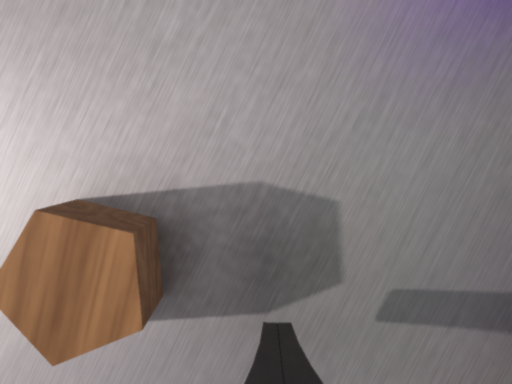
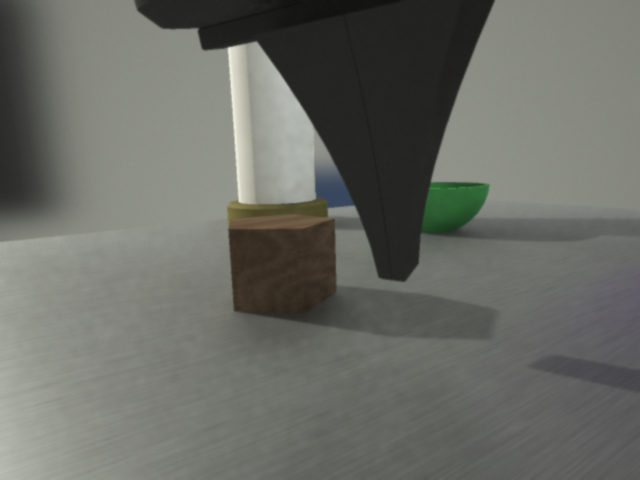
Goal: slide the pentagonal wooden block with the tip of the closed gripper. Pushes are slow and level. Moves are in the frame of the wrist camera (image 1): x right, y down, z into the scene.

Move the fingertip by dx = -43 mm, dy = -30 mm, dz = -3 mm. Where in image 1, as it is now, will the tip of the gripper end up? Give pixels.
(132, 239)

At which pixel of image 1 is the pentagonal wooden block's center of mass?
(89, 272)

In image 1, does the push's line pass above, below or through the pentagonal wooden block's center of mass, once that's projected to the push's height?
Above it

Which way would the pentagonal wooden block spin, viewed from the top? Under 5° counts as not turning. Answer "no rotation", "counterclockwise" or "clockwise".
counterclockwise

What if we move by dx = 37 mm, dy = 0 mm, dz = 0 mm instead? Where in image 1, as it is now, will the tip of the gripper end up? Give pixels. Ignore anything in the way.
(398, 336)
